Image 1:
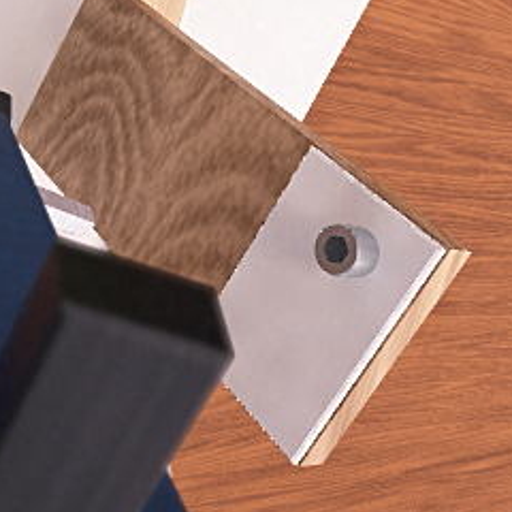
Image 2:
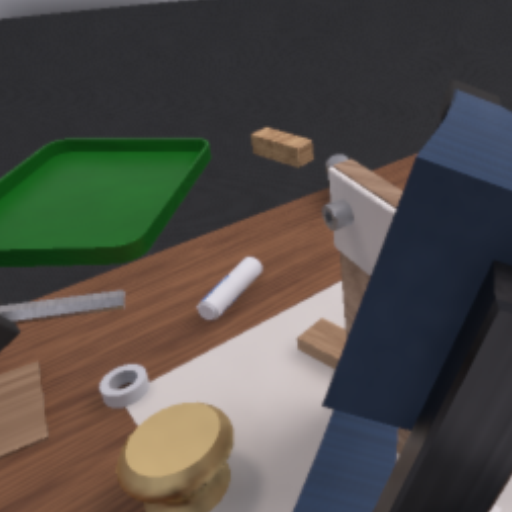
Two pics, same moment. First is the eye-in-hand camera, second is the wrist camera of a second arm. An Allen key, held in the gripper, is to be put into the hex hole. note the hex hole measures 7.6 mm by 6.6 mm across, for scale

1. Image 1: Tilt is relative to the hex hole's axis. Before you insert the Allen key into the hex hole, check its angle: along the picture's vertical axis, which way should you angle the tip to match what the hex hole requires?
Up
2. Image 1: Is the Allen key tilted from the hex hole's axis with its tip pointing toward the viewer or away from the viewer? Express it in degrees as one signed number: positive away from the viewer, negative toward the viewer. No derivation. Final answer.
16
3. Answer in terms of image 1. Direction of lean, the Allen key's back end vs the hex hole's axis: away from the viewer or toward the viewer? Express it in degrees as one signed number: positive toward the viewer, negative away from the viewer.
16
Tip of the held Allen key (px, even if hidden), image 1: (81, 220)
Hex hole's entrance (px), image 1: (335, 249)
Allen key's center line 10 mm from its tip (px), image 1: (54, 210)
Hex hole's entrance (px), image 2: (329, 218)
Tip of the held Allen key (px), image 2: (124, 299)
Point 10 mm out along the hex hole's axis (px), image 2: (309, 225)
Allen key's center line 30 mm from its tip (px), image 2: (20, 313)
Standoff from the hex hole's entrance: 85.8 mm
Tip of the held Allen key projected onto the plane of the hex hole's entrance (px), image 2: (329, 219)
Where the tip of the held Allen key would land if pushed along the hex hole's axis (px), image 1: (333, 249)
